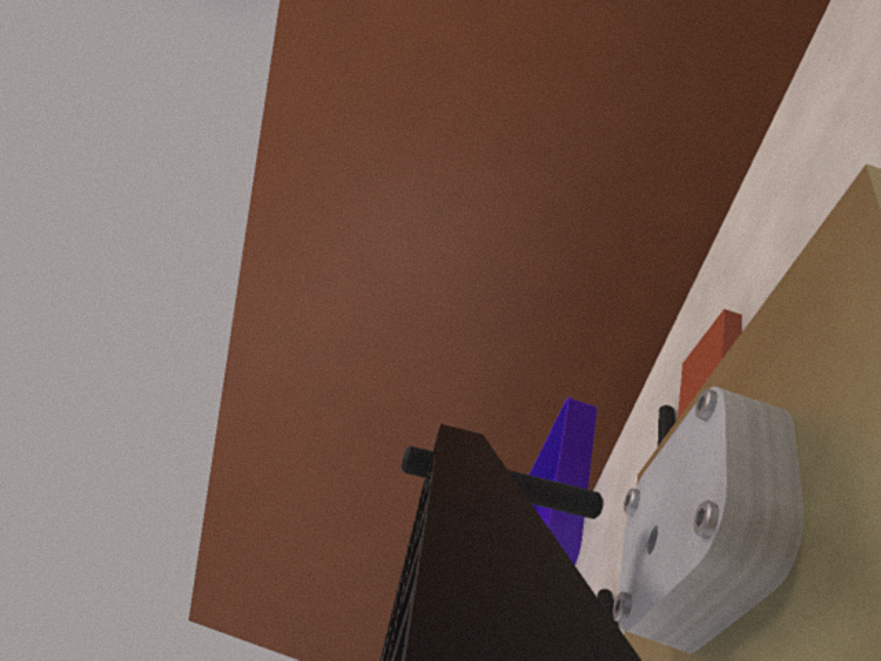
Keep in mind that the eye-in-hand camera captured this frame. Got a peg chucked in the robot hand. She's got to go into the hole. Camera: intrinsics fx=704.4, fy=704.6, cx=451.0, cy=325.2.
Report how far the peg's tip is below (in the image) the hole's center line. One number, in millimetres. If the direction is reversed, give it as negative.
-2.8
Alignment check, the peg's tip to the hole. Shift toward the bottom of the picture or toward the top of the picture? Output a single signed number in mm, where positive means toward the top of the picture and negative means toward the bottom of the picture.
-2.8
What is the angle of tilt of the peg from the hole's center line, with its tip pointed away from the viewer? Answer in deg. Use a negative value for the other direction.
+5
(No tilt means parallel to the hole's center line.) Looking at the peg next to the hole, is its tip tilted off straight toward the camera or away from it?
Its tip is tilted off away from the camera.
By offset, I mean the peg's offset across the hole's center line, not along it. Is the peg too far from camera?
Yes
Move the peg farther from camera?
No
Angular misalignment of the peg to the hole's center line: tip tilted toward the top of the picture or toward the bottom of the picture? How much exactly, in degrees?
up, 5°
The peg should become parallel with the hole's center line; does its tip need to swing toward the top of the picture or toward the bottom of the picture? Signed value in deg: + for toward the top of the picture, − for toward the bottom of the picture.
-5
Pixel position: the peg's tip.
x=600, y=506
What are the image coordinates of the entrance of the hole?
x=650, y=539
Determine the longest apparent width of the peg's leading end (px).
19 px
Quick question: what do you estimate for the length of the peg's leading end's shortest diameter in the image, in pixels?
6 px
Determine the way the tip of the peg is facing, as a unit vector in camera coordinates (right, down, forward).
[0.97, 0.25, 0.07]
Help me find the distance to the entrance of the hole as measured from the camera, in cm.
14.8 cm
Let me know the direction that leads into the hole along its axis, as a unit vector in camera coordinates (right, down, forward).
[0.95, 0.32, -0.04]
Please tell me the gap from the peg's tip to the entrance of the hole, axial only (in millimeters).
9.7 mm
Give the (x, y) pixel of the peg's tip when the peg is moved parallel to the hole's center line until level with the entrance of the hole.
x=645, y=522
